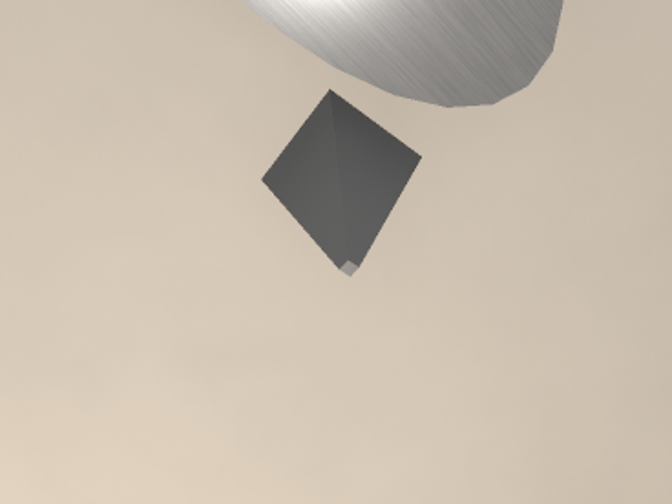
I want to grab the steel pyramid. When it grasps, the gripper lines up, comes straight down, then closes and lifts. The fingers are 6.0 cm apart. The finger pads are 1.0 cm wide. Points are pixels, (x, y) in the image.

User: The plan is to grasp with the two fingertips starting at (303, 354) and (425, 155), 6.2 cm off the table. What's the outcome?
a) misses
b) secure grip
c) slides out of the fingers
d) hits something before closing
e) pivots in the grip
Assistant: a
